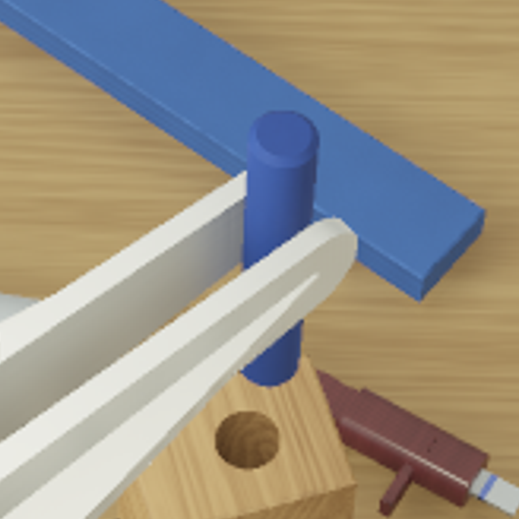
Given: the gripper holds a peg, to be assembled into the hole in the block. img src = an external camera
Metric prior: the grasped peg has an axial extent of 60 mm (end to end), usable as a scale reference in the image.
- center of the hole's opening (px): (247, 439)
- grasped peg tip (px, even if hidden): (268, 363)
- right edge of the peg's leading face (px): (292, 364)
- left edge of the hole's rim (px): (214, 438)
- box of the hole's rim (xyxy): [214, 410, 280, 469]
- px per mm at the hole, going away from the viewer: 5.5
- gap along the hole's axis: 24.8 mm
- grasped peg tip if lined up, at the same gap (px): (251, 361)
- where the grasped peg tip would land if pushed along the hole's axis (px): (263, 442)
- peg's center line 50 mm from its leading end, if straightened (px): (279, 174)
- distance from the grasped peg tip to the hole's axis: 2.6 mm
